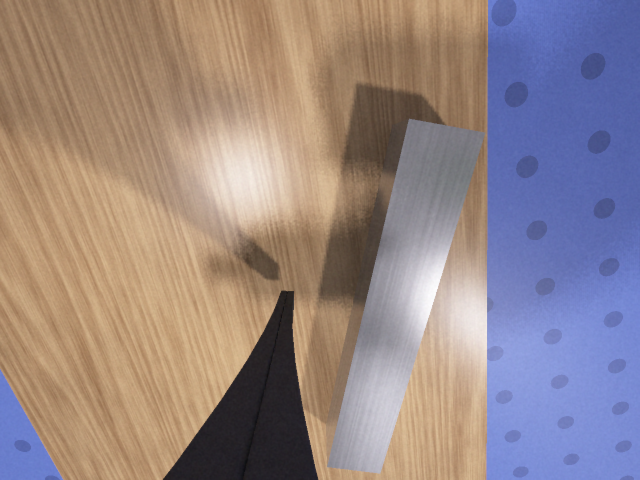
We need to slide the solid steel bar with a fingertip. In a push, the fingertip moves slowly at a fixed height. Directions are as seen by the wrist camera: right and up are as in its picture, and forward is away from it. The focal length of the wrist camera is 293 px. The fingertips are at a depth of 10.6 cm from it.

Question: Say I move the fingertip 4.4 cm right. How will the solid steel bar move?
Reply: It slides, and turns clockwise by about 15° (seen from above).

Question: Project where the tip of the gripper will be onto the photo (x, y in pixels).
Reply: [410, 297]

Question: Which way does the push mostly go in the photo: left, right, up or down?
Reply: right

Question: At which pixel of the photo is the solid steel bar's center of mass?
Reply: [385, 315]

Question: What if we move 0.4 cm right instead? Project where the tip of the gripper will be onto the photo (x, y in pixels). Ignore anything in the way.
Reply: [298, 297]

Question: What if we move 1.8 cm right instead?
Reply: [336, 297]

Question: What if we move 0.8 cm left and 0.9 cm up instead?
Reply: [266, 273]

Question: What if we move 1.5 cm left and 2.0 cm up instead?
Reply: [246, 243]
